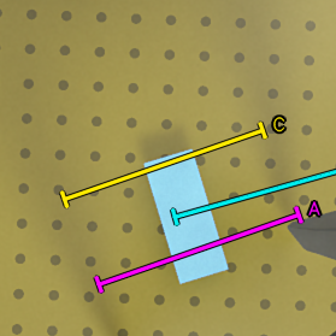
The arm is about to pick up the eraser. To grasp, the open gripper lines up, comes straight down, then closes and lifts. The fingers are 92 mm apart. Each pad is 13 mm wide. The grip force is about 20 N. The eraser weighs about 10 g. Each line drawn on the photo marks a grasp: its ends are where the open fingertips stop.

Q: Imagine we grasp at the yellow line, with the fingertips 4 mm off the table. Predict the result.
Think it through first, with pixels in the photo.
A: Open fingertips: (64, 199) and (262, 130)
Way in: clear.
The fingers overlap it by 7 mm from their tips.
Width at the pads: 20 mm
Once gripped, the pads press on it head-on.
Weight: about 10 g
Center of mass: (185, 215), 24 mm horizontally from the middle of where it's gripped
The pads can hold that.
Answer: It's held firmly, and lifts cleanly.
